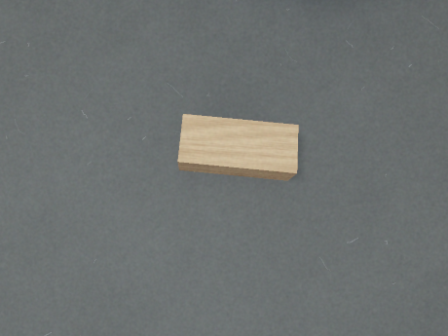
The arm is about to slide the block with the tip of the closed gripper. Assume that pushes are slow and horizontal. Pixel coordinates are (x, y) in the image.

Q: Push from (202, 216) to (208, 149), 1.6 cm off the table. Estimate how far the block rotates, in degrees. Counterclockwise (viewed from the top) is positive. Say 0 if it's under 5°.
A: -30
